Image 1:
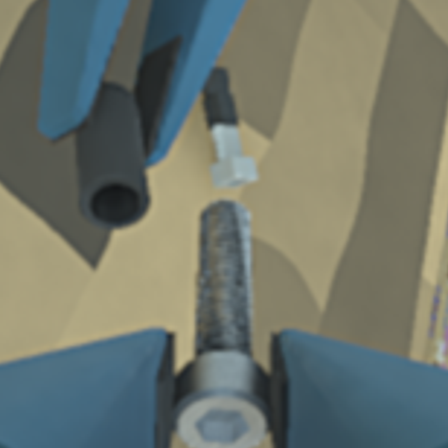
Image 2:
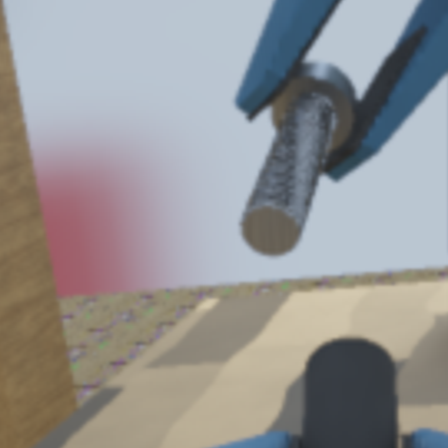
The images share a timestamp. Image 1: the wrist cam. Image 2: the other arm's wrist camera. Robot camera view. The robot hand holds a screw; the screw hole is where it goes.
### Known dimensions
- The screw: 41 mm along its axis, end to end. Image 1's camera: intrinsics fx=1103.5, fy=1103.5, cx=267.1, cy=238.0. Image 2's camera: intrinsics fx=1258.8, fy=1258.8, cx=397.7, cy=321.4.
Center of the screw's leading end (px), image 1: [224, 218]
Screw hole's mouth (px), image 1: [115, 204]
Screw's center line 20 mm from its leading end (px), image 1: [223, 308]
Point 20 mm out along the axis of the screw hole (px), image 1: [125, 289]
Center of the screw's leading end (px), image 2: [269, 231]
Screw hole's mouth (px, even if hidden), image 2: [350, 369]
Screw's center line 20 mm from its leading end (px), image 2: [295, 159]
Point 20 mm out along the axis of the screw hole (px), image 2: [348, 275]
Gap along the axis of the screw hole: 11.1 mm
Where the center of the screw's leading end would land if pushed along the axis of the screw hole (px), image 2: [266, 284]
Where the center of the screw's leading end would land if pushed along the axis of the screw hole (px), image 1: [214, 174]

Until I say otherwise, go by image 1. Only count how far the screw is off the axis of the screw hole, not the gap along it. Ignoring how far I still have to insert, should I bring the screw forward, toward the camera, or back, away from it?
I should bring it back.

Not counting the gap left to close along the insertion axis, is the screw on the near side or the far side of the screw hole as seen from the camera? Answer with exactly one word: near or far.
near

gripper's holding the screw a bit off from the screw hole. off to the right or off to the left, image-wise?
to the right

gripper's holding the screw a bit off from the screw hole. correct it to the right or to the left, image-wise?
to the left
